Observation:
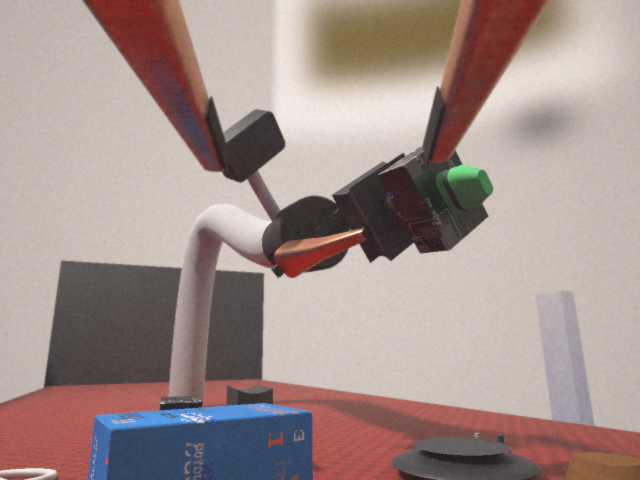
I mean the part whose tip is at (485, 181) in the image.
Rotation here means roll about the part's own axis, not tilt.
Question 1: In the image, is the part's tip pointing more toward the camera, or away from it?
toward
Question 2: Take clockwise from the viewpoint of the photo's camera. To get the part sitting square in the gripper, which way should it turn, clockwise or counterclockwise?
counterclockwise
